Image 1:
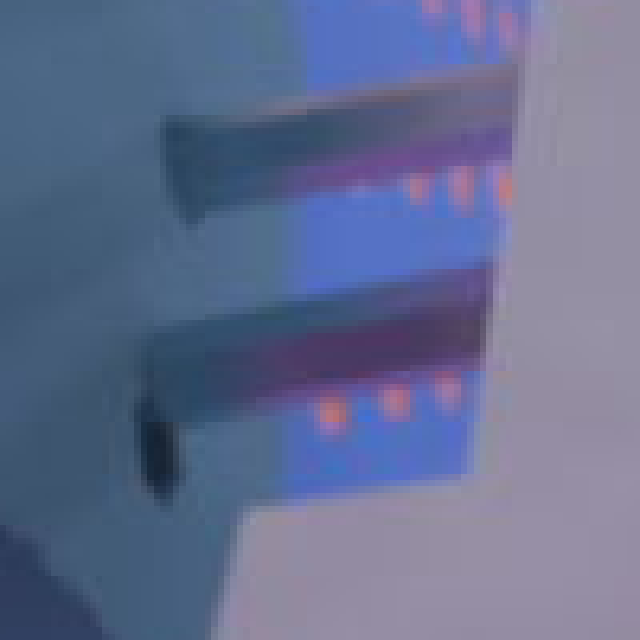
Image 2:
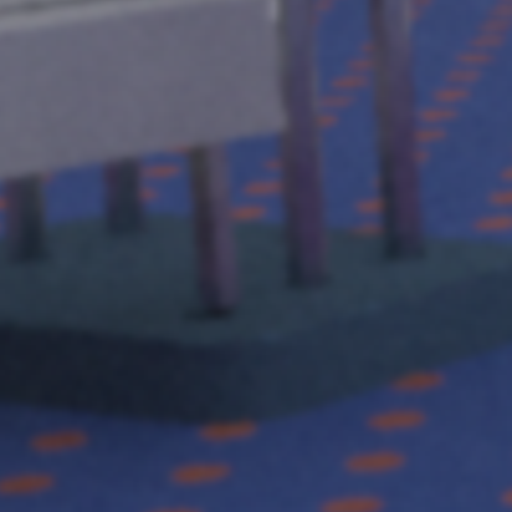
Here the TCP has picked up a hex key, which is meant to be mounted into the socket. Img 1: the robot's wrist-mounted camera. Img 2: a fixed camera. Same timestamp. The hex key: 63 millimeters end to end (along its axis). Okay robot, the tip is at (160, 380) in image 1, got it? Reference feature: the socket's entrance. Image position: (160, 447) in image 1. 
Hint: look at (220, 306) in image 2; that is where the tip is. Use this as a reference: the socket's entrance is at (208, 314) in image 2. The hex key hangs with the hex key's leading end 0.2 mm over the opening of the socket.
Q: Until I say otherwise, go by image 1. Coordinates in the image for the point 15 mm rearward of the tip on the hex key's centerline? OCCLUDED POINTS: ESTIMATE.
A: (412, 331)
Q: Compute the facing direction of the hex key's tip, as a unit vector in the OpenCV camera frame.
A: [-0.95, 0.19, 0.23]
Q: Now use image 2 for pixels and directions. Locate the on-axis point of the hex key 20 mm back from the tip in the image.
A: (207, 166)
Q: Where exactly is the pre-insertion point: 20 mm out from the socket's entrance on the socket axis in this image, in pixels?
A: (198, 173)
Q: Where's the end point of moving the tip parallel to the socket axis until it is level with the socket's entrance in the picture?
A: (220, 308)
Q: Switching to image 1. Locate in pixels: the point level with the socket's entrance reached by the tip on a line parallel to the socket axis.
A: (157, 381)
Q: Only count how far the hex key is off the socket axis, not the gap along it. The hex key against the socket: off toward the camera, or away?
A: away
